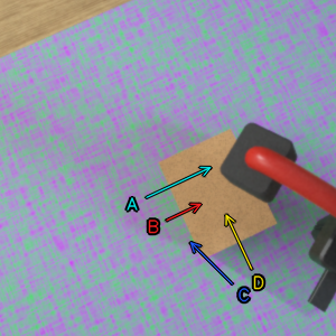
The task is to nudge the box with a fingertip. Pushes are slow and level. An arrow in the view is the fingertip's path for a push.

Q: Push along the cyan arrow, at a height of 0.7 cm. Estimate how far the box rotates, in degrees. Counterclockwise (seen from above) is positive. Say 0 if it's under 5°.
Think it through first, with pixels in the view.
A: The push goes from (146, 197) to (210, 167).
In the view, it goes mostly right.
The center of mass is at (216, 194).
The push's line passes above the center of mass.
Pushing right, above the center of mass, turns it clockwise.
Answer: -50
